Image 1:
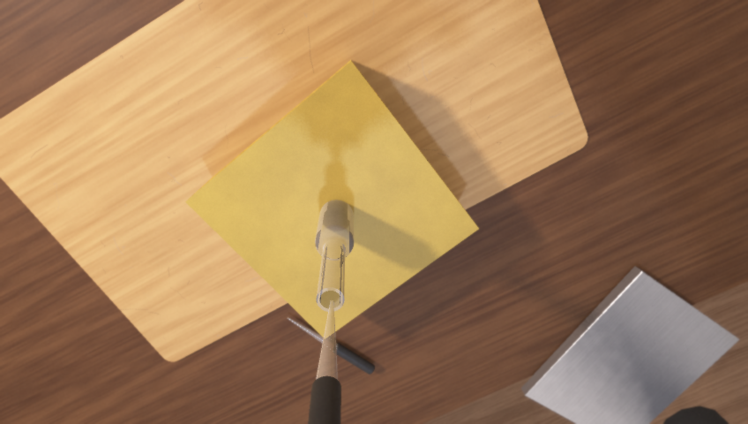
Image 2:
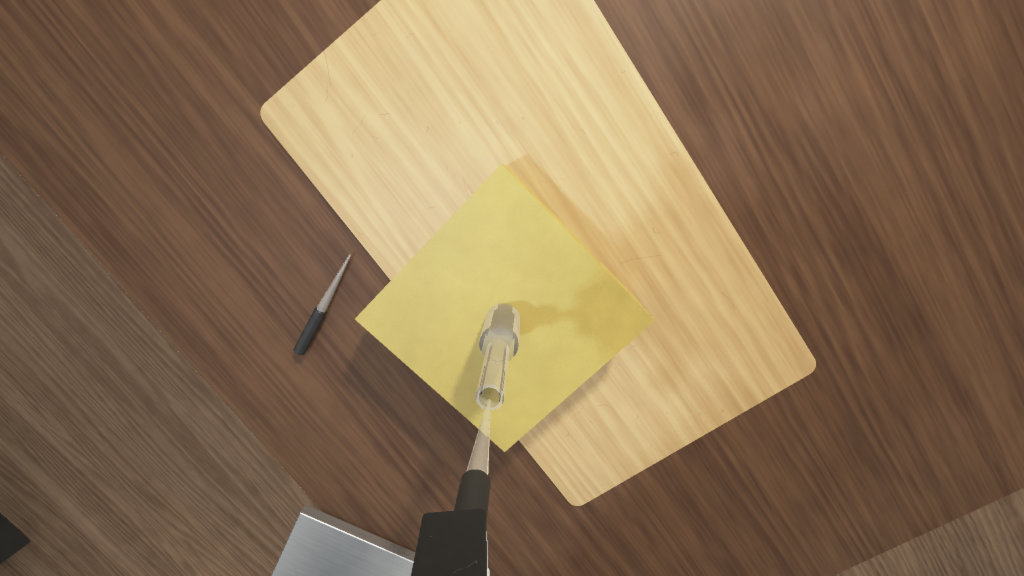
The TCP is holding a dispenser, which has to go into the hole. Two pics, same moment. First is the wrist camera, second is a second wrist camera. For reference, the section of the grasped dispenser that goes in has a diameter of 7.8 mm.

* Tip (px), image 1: (331, 301)
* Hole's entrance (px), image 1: (330, 299)
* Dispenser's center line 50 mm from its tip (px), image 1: (327, 380)
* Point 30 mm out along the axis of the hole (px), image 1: (327, 341)
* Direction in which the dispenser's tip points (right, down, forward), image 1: [-0.06, -0.34, 0.94]
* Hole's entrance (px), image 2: (489, 397)
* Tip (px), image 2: (489, 400)
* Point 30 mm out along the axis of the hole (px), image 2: (483, 436)
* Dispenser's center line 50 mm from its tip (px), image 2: (476, 475)
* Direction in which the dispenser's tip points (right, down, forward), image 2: [0.03, -0.25, 0.97]
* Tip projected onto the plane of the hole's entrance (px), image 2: (489, 399)
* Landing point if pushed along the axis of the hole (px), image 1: (332, 300)
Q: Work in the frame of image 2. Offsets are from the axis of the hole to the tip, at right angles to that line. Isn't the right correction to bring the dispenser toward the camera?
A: Yes
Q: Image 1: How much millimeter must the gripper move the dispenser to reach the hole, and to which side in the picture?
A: 0.8 mm to the left
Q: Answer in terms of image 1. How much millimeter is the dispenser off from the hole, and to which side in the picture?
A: 0.8 mm to the right
